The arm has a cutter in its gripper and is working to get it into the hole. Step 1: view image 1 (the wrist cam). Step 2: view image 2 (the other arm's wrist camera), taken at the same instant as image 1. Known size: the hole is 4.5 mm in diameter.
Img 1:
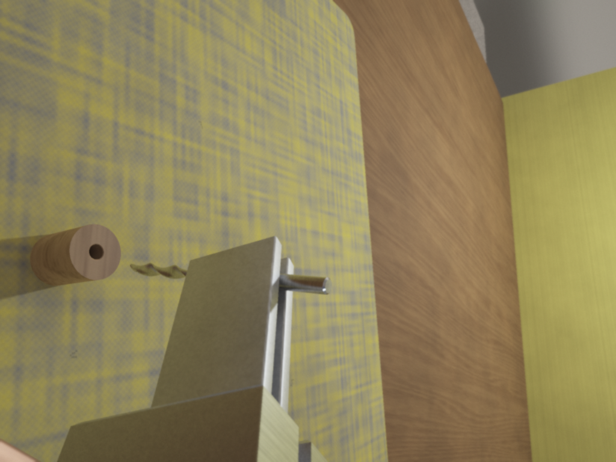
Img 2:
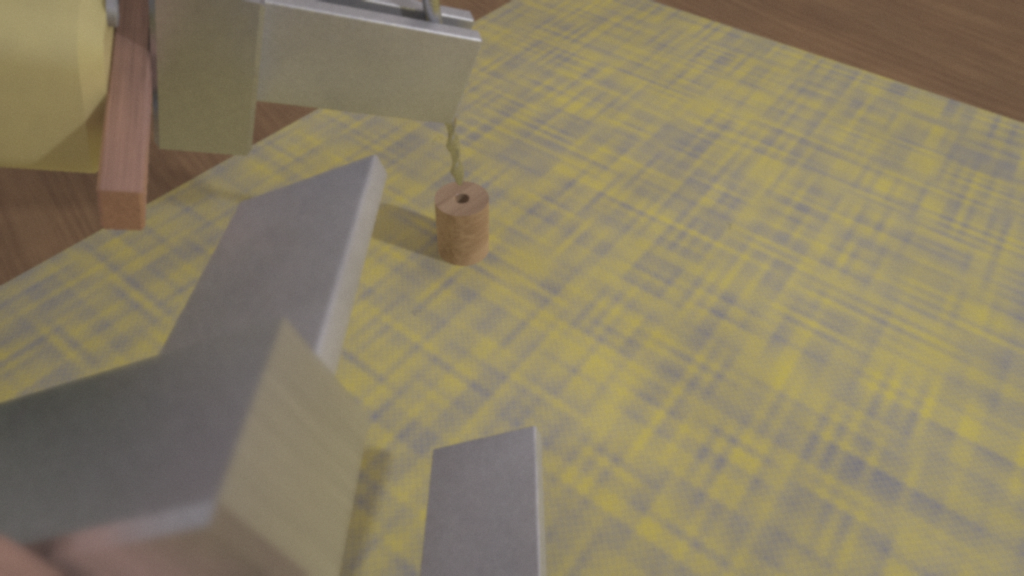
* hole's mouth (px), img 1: (96, 251)
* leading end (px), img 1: (134, 268)
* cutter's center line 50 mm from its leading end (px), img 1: (277, 281)
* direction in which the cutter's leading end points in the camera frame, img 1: [-0.85, -0.02, 0.52]
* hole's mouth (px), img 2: (461, 198)
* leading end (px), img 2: (458, 181)
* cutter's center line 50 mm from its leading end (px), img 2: (434, 23)
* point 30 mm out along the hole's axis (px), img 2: (458, 111)
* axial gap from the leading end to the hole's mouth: 12.1 mm
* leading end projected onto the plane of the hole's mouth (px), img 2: (459, 213)
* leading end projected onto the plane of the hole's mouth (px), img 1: (108, 272)

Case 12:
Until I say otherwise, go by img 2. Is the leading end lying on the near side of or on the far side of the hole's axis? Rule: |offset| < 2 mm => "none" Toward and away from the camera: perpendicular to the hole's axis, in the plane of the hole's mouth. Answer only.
near side

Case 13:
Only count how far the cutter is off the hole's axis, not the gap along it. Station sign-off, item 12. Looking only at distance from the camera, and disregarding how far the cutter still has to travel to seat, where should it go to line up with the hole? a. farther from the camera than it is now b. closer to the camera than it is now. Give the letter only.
a

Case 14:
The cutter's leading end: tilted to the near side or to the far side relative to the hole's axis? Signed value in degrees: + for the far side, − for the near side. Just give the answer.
+8

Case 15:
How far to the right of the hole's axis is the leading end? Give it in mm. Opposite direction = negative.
-0.7

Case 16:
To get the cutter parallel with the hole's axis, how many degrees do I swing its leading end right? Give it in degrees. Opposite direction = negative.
-5

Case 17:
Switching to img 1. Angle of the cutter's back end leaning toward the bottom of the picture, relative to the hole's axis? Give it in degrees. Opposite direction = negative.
+9

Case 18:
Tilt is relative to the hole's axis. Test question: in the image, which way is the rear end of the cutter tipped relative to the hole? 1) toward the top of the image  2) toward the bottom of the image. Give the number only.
2
